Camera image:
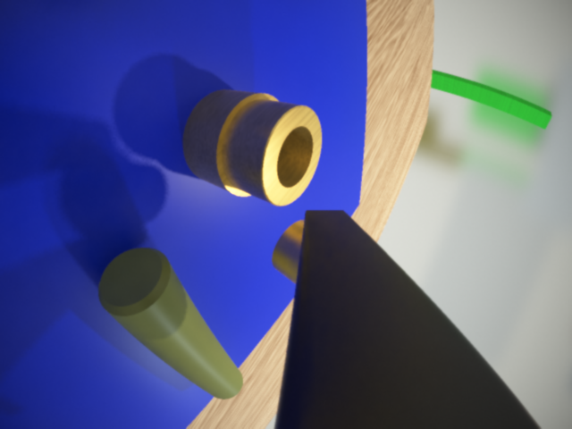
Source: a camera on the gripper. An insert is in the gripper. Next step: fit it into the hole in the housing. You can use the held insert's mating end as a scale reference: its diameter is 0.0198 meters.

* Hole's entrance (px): (296, 157)
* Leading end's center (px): (293, 245)
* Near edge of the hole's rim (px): (281, 146)
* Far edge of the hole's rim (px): (308, 166)
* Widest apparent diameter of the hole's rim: 64 px
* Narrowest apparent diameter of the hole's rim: 33 px
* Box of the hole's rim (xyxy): [276, 126, 313, 187]
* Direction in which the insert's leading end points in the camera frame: [-0.71, -0.43, 0.56]
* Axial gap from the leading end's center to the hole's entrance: 5.6 mm
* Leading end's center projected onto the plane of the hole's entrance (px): (280, 239)
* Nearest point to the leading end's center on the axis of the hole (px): (311, 162)
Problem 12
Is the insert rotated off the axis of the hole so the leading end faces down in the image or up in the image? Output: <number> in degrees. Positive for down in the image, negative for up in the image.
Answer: -6
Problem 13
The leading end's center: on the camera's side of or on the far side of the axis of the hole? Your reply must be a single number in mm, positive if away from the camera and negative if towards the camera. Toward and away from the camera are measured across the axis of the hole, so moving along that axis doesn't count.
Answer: +10.8
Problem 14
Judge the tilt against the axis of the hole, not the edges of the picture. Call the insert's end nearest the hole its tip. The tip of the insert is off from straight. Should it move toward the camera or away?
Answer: toward
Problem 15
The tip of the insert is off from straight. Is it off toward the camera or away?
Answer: away
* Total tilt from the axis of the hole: 9°
